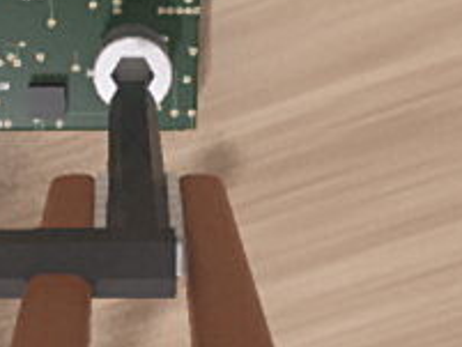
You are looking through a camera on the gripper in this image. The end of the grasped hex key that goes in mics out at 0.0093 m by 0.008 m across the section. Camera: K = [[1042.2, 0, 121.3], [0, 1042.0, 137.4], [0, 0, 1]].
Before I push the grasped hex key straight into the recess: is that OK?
Yes. It's lined up and straight, so guide it straight in.
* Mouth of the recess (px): (132, 75)
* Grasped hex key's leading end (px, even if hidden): (132, 99)
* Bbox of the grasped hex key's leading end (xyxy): [113, 82, 151, 116]
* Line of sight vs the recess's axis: 16 degrees
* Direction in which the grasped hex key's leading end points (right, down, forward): [0.00, -0.33, 0.94]
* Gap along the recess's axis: 16.8 mm
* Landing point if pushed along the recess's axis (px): (131, 76)
